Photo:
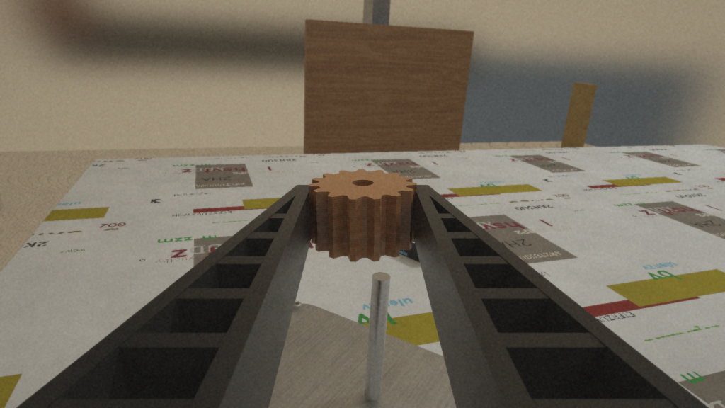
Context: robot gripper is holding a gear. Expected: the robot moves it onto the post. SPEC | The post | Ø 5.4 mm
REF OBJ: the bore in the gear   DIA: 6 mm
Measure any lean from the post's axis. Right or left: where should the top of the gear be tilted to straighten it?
right

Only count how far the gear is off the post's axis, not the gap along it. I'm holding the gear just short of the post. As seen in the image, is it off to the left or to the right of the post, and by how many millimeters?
To the left, 6.1 mm

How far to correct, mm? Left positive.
-6.1 mm
